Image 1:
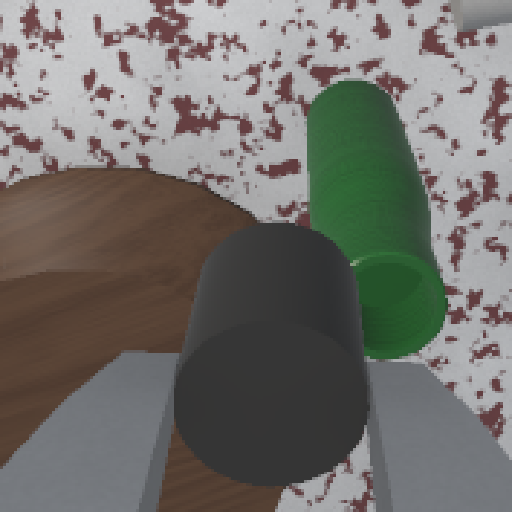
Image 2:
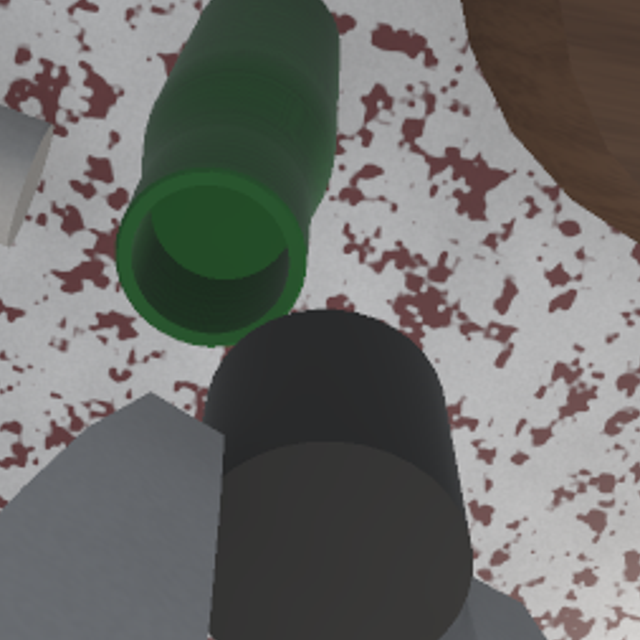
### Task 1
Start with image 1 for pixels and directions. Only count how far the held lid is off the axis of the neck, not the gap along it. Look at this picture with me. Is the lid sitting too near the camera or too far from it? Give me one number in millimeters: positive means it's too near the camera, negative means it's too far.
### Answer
+7.2 mm
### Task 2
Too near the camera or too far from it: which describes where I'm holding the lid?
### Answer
Too near the camera.
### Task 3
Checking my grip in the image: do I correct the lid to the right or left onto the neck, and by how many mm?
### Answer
Right, 15.9 mm
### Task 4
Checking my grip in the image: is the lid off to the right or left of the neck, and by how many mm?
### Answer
Left, 15.9 mm
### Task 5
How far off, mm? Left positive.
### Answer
15.9 mm
